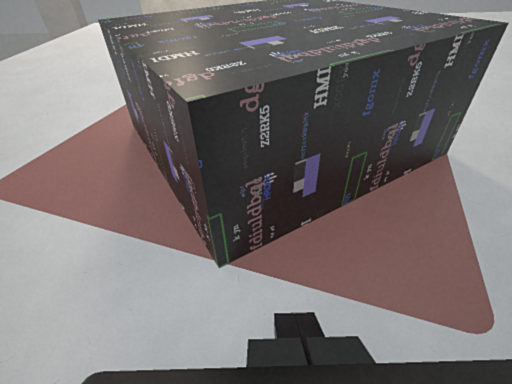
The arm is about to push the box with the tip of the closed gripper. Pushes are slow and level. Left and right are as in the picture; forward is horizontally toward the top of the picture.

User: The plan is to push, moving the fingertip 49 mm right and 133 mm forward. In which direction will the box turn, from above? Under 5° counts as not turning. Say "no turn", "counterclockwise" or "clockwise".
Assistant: counterclockwise

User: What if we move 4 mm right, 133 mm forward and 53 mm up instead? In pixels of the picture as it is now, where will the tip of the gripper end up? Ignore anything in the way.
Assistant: (284, 98)
